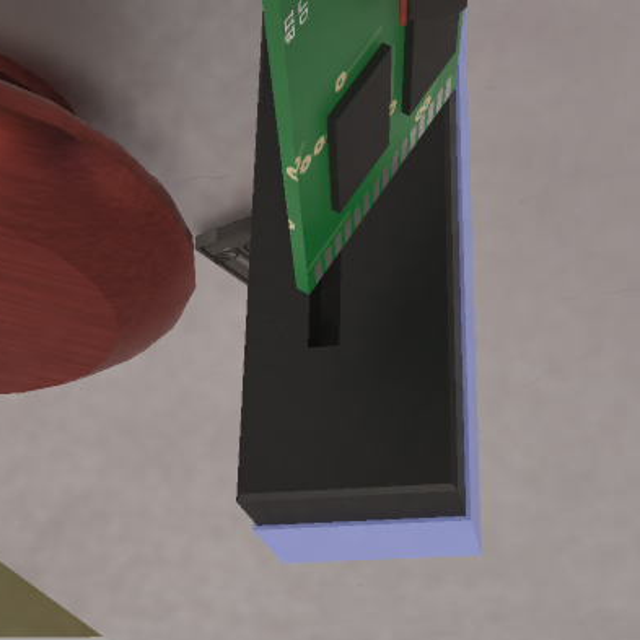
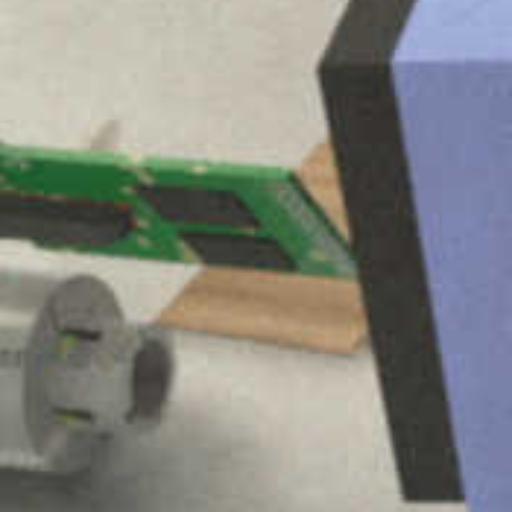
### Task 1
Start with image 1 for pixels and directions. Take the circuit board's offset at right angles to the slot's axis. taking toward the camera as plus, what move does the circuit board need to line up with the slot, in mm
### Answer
-3.2 mm
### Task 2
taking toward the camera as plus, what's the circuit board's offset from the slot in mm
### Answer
+3.2 mm
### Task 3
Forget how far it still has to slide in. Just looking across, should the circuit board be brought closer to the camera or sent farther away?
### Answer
farther away
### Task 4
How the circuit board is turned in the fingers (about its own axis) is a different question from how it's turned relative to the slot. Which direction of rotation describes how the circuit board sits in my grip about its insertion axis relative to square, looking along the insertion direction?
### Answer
Clockwise
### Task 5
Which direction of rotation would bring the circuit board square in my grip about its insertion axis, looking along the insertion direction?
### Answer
Counterclockwise
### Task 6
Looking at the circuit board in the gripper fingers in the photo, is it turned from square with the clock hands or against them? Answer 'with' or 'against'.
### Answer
with
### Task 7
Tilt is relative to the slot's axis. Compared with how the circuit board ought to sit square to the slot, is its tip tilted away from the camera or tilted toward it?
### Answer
Away from the camera
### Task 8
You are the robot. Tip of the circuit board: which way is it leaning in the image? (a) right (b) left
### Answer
b
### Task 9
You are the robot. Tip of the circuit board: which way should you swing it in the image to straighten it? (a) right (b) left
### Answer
a
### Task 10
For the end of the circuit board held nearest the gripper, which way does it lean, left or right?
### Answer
right
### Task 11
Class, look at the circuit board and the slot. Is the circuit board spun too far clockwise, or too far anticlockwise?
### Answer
clockwise
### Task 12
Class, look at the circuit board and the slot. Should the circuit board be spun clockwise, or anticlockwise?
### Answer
anticlockwise
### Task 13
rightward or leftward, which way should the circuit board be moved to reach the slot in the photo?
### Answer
leftward
